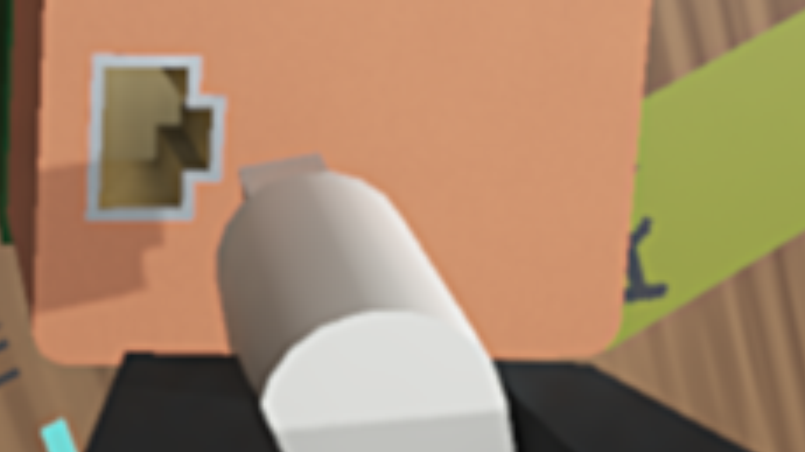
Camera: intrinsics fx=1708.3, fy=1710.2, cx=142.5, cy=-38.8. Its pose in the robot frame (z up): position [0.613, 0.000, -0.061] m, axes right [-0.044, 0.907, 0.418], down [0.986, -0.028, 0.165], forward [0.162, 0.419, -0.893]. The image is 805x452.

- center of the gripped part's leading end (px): x=290, y=228
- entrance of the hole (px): x=143, y=138
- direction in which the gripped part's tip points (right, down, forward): [-0.04, -0.16, 0.99]
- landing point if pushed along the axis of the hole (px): x=269, y=199
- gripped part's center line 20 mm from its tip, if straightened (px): x=357, y=321
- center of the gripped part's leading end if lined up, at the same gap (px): x=157, y=164
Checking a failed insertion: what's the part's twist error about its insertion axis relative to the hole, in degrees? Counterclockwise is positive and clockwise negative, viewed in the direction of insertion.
13°
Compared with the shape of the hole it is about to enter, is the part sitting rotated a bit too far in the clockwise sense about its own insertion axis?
No
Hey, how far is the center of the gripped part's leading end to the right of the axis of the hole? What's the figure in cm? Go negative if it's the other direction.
+1.06
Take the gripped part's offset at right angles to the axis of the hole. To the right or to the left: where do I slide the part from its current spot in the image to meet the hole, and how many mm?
To the left, 10.6 mm
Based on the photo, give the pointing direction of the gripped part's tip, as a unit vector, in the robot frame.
[0.01, 0.38, -0.93]
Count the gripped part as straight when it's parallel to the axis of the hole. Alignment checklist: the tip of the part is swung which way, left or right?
right
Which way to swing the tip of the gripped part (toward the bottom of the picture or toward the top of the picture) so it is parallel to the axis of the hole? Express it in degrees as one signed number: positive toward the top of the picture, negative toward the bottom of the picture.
+1
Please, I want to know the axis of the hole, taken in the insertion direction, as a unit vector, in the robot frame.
[0.00, 0.28, -0.96]
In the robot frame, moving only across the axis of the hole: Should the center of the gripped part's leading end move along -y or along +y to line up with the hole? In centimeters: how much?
1.04 cm -y
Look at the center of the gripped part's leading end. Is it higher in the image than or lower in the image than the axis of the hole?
lower
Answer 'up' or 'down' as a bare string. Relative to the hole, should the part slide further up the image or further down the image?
up
